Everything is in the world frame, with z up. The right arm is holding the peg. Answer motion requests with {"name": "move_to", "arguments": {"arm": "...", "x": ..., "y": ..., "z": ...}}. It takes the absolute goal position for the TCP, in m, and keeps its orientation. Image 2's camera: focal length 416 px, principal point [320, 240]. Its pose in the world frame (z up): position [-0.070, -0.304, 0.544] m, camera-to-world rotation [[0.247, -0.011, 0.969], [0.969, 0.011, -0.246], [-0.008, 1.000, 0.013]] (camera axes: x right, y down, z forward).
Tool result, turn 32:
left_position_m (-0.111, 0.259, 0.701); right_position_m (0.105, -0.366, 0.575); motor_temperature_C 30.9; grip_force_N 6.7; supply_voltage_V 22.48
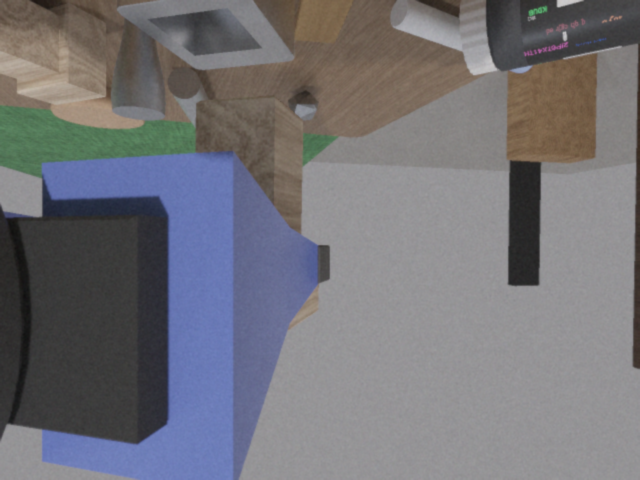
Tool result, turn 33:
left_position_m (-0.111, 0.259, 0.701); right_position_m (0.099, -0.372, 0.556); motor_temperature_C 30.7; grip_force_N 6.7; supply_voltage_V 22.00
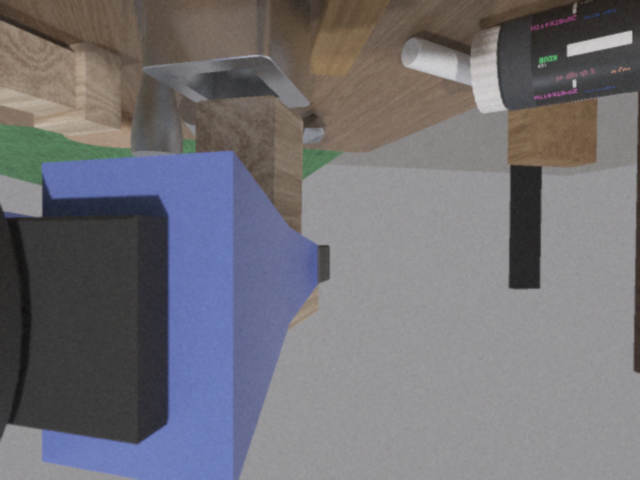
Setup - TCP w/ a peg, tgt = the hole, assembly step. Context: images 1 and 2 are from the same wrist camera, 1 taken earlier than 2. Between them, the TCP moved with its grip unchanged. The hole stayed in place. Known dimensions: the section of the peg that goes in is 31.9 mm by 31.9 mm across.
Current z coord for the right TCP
0.556
